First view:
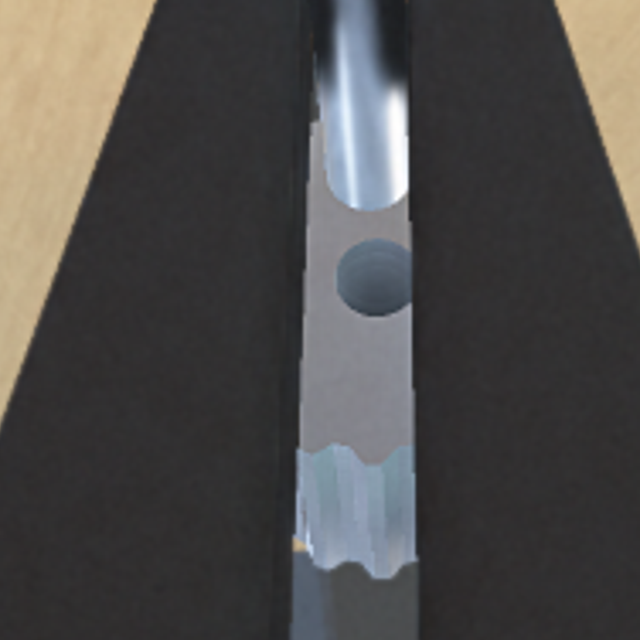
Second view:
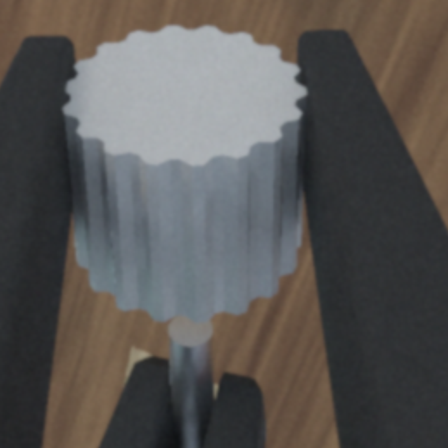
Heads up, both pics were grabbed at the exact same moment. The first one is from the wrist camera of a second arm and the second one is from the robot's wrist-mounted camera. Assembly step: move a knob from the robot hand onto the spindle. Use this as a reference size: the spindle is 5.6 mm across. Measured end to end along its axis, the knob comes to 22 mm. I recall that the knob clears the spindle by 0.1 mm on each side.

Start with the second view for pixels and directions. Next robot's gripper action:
It's lined up and straight, so guide it straight on.
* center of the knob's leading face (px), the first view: (377,277)
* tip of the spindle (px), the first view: (369,171)
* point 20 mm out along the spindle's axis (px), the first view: (379,309)
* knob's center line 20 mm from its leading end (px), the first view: (385,396)
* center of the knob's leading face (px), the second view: (187,238)
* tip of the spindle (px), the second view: (190,329)
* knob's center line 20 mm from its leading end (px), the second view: (184,100)
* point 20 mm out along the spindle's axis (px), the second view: (187,205)
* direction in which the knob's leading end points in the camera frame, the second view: [0.03, 0.87, 0.49]
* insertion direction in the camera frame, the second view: [0.03, 0.87, 0.49]
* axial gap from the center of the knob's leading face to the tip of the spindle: 15.0 mm
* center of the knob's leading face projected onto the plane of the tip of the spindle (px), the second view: (190,329)
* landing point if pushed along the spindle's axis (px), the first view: (369,171)
